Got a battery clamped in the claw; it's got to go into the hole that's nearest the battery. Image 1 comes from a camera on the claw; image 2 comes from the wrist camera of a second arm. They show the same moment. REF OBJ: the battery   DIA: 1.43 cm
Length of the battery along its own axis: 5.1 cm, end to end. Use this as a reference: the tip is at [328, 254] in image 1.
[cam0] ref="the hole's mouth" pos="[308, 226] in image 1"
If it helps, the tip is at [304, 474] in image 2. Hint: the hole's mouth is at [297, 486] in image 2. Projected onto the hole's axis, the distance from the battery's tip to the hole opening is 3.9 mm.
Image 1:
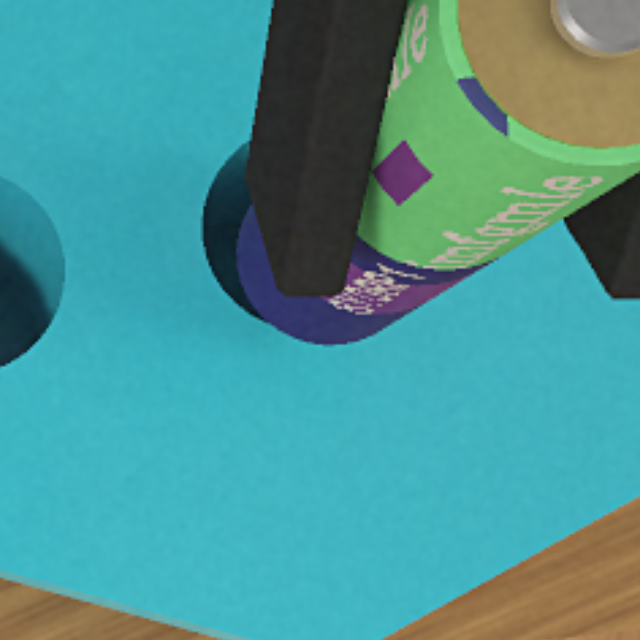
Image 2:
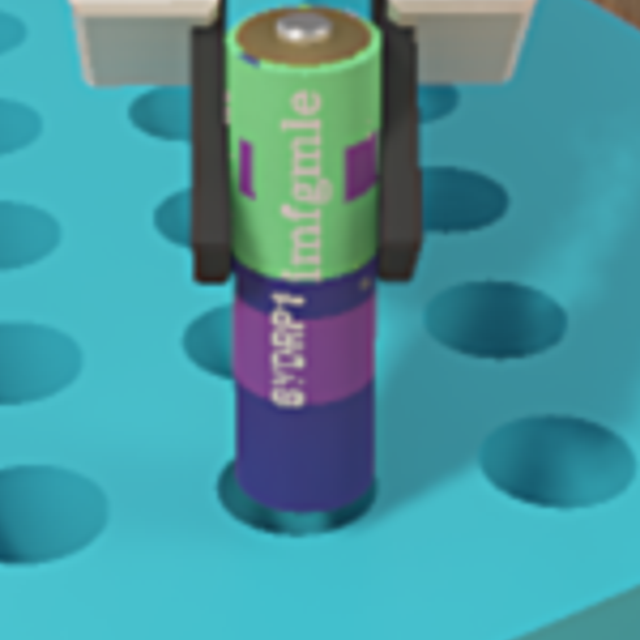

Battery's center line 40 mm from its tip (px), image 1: [521, 80]

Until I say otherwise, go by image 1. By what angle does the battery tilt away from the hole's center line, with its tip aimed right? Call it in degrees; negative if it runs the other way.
1
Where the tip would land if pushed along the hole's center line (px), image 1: [316, 265]
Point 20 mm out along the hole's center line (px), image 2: [298, 325]
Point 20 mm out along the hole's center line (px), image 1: [380, 156]

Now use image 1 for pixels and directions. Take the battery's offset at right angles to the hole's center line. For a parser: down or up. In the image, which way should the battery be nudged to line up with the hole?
up

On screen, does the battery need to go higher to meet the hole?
Yes

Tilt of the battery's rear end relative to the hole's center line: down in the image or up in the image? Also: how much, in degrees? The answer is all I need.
0°
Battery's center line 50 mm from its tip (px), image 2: [303, 35]
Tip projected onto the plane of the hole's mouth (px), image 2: [304, 504]
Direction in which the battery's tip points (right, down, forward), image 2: [0.00, 0.88, 0.47]
